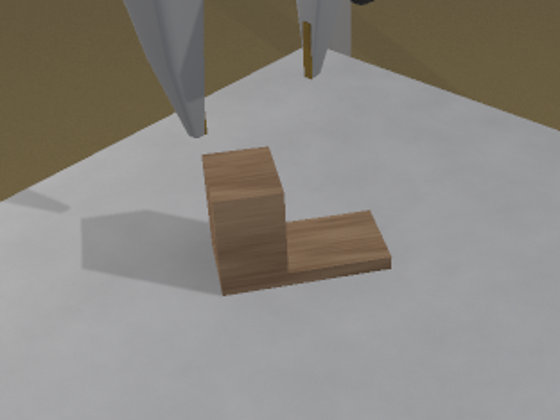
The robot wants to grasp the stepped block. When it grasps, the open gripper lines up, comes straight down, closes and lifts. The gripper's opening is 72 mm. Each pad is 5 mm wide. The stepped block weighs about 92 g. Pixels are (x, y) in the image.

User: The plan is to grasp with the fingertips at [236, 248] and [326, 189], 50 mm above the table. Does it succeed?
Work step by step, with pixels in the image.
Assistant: Way in: clear.
The fingers overlap it by 16 mm from their tips.
They meet a corner or a slope.
That's too steep for friction to hold.
Answer: No
